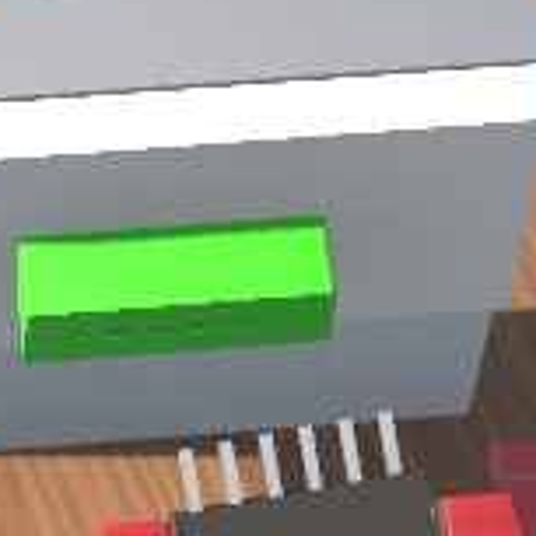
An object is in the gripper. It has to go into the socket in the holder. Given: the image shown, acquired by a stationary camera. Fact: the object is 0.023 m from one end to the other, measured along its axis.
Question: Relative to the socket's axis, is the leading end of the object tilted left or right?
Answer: left

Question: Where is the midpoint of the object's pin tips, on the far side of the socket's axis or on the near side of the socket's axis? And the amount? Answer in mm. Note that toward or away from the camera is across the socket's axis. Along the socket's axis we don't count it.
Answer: 9.5 mm to the far side

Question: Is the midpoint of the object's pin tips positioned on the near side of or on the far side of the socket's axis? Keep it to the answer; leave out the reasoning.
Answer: far side

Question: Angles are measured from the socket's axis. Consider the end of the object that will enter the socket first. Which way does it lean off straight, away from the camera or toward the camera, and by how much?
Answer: Toward the camera, 31°

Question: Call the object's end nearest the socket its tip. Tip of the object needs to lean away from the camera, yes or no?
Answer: Yes
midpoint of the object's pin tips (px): (284, 430)
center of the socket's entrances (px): (179, 328)
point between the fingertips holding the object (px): (303, 524)
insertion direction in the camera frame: [-0.09, -0.80, 0.59]
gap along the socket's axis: 10.9 mm
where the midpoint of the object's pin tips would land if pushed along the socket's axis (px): (273, 350)
